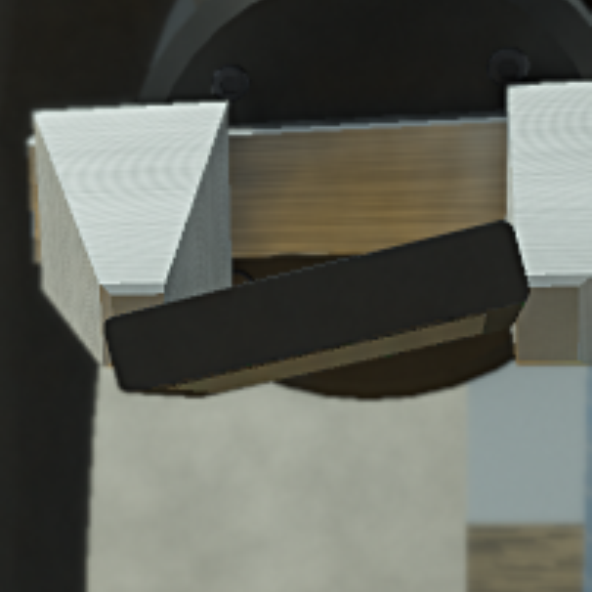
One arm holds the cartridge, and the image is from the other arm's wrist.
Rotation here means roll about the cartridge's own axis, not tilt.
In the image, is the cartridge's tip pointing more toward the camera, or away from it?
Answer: toward

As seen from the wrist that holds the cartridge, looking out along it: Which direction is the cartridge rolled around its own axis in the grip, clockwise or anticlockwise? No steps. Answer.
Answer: clockwise
